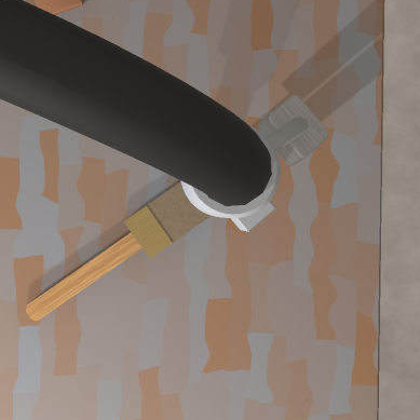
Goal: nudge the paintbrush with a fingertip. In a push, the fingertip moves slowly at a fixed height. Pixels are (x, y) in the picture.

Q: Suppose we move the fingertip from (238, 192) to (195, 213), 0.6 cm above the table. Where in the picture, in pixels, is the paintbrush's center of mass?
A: (130, 244)

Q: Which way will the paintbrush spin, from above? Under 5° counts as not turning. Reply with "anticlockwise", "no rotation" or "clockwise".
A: no rotation
